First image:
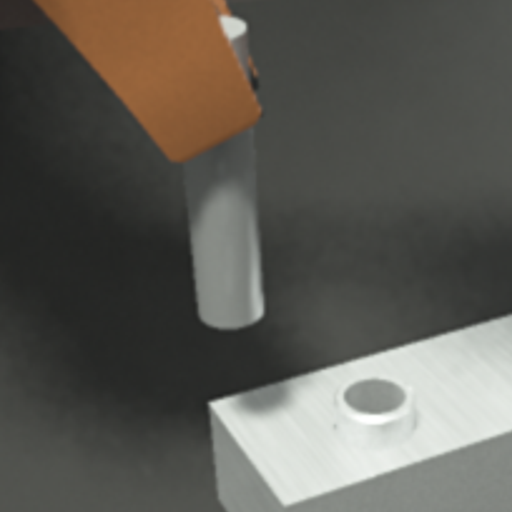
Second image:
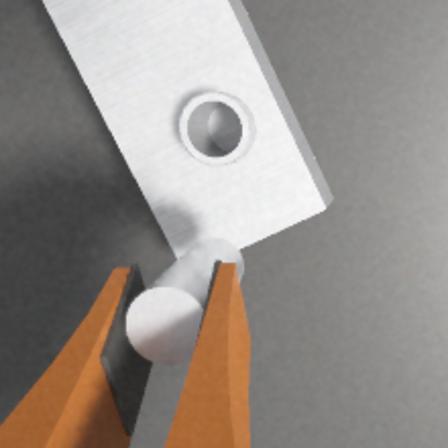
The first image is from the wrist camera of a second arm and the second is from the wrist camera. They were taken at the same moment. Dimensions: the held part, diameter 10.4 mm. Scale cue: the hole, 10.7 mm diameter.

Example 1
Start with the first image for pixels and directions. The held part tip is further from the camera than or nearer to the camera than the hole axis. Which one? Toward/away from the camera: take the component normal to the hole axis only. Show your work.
Tip at [231, 310], hole at [374, 396]
Gap along the axis ≈ 19.6 mm
Pushed straight in, it lands at [239, 410]
Its miss has a component of 9.2 px nearer to the camera
Scale that way ≈ 3.36 px/mm
Offset = 9.2 / 3.36 = 2.7 mm
Answer: nearer
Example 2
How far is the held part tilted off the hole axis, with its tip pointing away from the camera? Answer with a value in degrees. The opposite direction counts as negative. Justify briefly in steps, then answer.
If it were straight, the held part would be seen about 60° from end-on
It's seen about 57° from end-on
Its tail end leans 60 - 57 = 3° nearer to the camera, so its tip points further from the camera
Answer: 3
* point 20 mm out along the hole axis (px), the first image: [375, 294]
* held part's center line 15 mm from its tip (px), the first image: [224, 227]
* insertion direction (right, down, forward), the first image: [0.03, 0.82, 0.57]
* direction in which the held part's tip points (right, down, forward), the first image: [0.02, 0.79, 0.61]
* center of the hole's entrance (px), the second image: [214, 129]
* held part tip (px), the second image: [214, 266]
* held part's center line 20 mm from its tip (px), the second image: [197, 288]
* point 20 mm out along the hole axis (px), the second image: [191, 131]
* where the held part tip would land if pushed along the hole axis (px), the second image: [234, 249]
